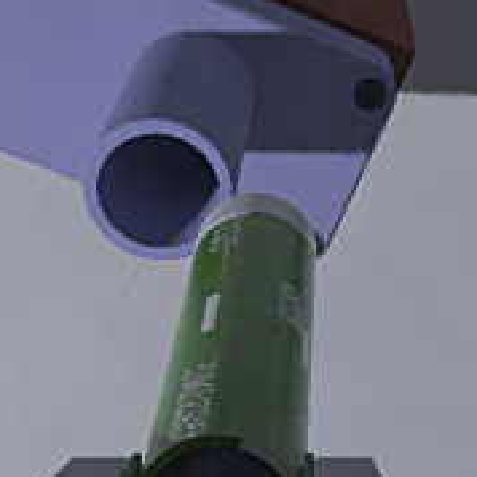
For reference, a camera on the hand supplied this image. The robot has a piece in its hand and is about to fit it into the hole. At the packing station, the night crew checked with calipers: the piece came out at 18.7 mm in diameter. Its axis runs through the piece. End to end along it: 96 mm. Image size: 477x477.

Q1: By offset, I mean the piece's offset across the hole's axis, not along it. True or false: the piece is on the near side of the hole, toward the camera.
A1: False

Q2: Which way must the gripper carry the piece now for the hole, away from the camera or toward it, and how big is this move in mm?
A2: Toward the camera, 3.8 mm.

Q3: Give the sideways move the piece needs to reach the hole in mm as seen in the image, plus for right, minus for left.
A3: -17.0 mm

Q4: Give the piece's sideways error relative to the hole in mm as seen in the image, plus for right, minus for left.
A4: +17.0 mm
